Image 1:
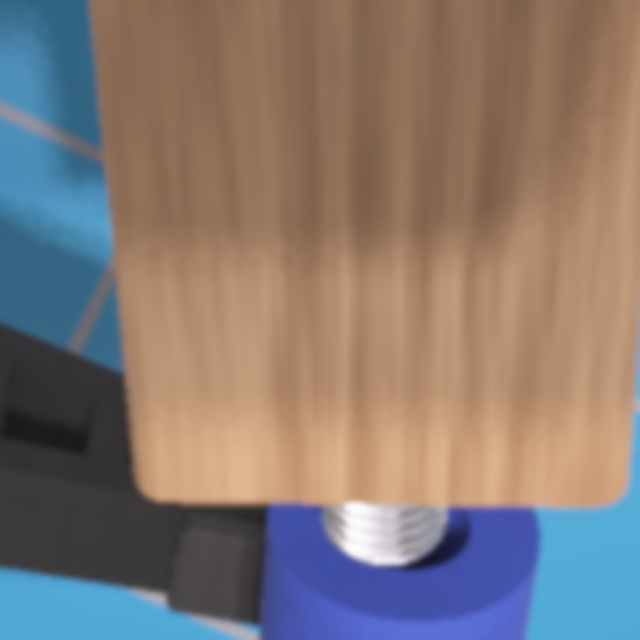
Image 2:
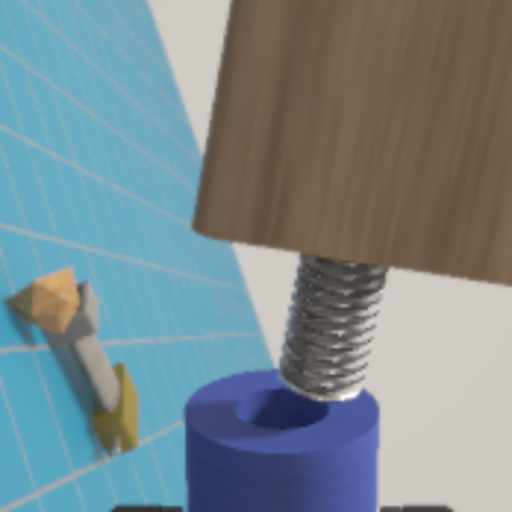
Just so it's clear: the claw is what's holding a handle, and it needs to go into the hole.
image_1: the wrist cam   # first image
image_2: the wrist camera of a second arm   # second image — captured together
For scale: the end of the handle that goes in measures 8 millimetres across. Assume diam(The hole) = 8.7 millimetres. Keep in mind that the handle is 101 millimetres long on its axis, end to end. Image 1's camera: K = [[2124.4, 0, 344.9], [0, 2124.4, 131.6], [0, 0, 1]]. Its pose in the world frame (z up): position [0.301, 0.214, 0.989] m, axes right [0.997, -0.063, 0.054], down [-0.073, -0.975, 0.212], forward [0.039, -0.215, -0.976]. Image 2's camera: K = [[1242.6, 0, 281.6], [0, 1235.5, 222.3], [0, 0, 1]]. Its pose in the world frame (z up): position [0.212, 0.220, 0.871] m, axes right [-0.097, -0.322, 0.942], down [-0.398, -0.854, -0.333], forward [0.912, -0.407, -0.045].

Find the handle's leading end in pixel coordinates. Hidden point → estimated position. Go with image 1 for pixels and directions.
[385, 517]

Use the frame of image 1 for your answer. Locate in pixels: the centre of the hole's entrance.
[404, 523]

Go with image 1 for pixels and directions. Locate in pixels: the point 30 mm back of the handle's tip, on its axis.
[383, 160]

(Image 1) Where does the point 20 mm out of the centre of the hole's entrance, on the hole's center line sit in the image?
[434, 271]

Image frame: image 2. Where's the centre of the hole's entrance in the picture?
[282, 408]

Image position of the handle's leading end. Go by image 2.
[319, 381]

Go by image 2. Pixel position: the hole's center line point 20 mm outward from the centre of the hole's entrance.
[282, 197]

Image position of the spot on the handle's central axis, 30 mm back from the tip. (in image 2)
[386, 57]

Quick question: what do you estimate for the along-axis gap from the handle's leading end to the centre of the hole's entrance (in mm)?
3 mm

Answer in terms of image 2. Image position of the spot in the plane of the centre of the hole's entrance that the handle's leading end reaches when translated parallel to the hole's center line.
[319, 415]

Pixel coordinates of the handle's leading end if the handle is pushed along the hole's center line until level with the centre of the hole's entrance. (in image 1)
[380, 557]

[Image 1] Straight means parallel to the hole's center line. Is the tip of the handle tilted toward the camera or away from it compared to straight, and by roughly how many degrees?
Away from the camera, 10°

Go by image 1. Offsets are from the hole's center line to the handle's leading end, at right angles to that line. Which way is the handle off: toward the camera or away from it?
Toward the camera, 3 mm.

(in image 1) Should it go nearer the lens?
No
